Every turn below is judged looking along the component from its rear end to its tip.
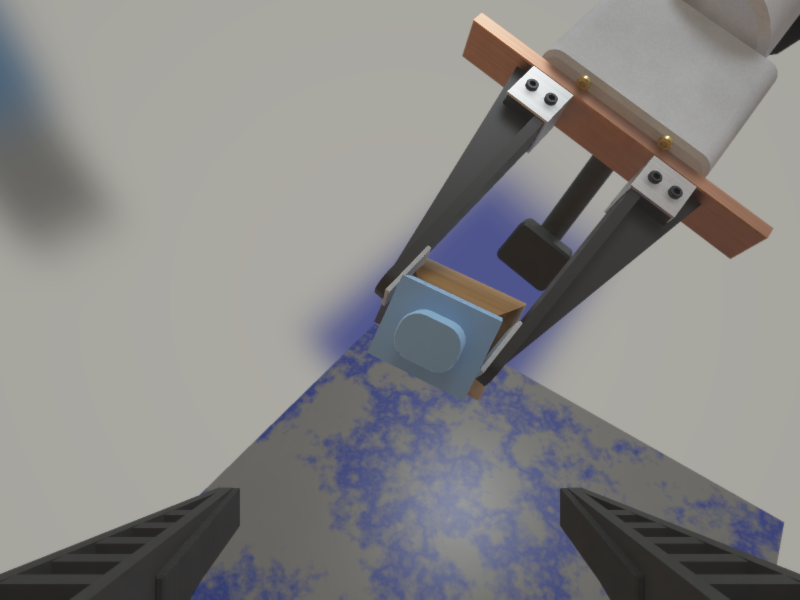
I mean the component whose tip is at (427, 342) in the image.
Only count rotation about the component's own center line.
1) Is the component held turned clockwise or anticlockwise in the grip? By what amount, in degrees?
14.7 degrees clockwise
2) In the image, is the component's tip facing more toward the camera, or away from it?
Toward
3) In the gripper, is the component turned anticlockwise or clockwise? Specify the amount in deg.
14.7 degrees clockwise
